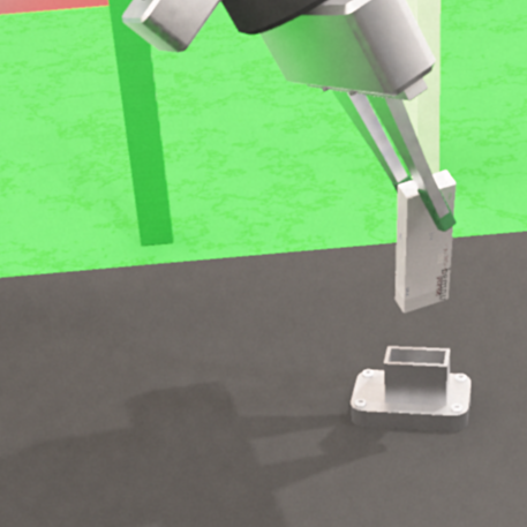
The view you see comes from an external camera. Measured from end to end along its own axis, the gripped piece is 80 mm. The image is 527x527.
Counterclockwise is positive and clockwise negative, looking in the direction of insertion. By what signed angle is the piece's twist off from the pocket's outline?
+31°
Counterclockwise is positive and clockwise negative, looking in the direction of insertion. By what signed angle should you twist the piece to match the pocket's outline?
-31°
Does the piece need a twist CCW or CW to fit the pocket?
It needs a 31° twist CW.
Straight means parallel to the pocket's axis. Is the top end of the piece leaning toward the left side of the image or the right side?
Right side
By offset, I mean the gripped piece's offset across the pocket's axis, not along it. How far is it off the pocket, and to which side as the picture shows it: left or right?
2.4 mm to the right
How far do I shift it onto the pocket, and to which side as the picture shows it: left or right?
2.4 mm to the left
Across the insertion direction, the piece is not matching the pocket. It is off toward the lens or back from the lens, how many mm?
Back from the lens, 30.2 mm.
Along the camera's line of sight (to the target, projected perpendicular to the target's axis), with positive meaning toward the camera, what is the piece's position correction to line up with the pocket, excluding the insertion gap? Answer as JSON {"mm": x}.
{"mm": 30.2}
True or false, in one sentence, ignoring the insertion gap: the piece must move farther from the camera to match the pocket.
False, it must not move farther from the camera.
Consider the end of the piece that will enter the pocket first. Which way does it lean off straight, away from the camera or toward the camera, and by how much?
Away from the camera, 19°
